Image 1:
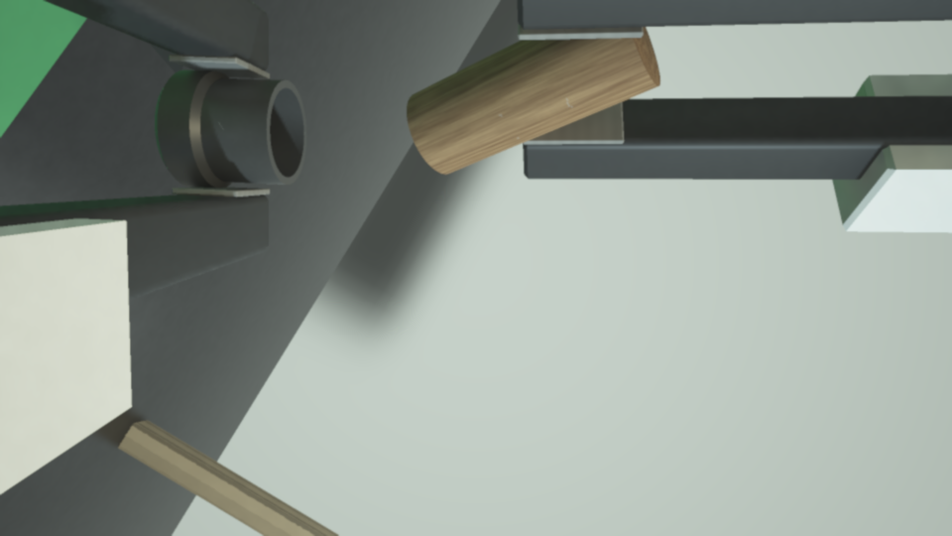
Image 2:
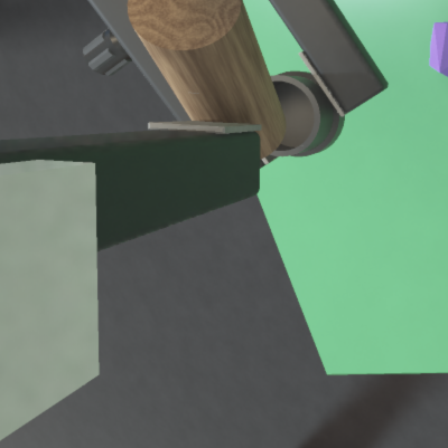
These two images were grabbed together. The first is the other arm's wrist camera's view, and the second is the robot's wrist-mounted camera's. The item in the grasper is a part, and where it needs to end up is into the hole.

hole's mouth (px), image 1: [288, 133]
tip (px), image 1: [433, 133]
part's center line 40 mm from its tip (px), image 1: [602, 55]
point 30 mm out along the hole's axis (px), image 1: [422, 138]
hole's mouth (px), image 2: [279, 116]
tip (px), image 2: [244, 126]
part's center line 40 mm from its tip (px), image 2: [197, 29]
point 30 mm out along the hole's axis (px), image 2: [238, 120]
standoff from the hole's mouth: 31.9 mm
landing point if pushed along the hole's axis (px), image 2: [287, 120]
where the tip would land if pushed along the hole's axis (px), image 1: [292, 128]
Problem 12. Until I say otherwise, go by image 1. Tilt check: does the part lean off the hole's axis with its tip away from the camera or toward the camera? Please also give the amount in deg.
away, 20.6°
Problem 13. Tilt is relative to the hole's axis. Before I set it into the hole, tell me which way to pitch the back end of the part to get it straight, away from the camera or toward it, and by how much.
Away from the camera by 20.6°
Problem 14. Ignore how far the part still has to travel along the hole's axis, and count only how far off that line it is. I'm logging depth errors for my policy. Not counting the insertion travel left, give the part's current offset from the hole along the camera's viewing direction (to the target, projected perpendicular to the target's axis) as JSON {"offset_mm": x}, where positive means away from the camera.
{"offset_mm": 2.3}
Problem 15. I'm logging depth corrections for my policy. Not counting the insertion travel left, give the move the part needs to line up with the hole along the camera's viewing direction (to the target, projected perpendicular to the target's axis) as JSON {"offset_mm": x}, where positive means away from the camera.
{"offset_mm": -2.3}
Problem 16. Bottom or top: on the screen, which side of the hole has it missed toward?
top
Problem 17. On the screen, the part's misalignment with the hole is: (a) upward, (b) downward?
(a) upward
